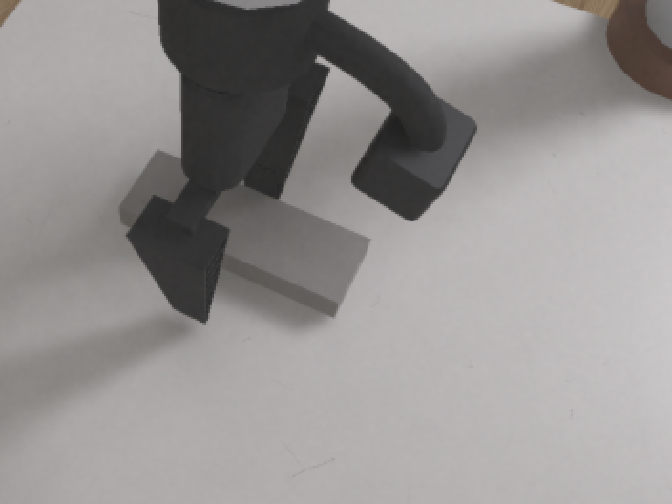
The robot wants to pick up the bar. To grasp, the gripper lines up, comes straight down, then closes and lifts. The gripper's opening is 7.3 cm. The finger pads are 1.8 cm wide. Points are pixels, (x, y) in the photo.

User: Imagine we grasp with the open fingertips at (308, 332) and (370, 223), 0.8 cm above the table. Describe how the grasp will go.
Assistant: It's held firmly, and lifts cleanly.
